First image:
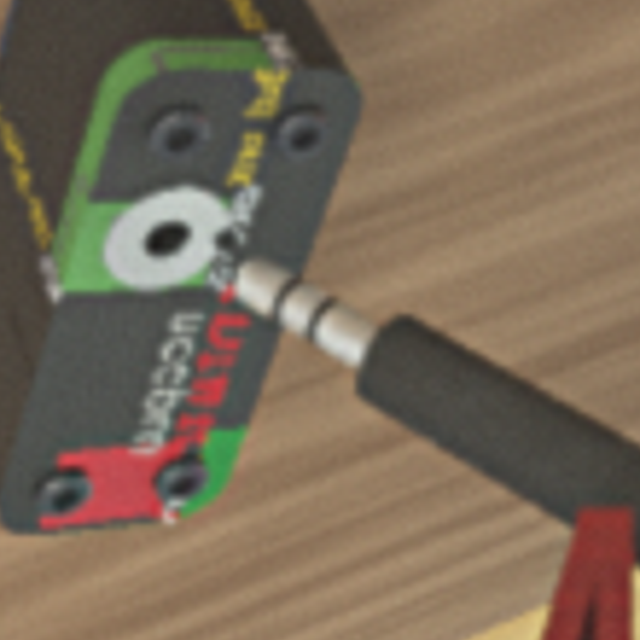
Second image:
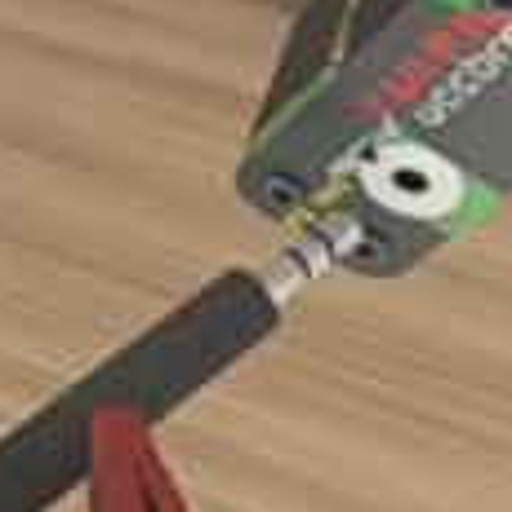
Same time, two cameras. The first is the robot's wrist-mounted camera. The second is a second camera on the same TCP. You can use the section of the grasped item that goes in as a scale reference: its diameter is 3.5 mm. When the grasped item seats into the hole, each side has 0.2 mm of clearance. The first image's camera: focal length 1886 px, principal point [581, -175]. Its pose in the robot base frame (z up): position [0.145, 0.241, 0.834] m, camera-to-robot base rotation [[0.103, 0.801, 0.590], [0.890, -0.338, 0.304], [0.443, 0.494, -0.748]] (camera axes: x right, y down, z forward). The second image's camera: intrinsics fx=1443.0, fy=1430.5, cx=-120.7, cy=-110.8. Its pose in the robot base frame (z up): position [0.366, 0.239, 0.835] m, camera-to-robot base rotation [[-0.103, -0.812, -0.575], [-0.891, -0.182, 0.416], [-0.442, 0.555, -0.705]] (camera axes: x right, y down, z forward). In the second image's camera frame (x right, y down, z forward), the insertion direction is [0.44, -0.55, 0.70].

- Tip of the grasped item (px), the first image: [248, 276]
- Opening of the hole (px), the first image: [167, 238]
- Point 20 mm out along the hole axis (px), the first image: [247, 427]
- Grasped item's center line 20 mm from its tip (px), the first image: [451, 395]
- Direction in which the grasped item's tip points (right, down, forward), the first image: [-0.80, -0.29, 0.52]
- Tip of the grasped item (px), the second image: [350, 223]
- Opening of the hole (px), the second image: [410, 180]
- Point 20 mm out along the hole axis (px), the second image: [370, 333]
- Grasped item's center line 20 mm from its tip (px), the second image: [207, 333]
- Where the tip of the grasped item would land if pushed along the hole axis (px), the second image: [365, 172]
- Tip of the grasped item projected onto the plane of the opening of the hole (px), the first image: [218, 212]
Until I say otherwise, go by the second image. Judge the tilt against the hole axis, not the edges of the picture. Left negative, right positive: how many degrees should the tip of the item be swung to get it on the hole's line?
-27°
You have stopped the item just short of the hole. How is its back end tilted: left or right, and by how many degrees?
Left, 27°
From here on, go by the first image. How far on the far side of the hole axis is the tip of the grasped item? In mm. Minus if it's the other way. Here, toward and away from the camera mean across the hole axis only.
-0.1
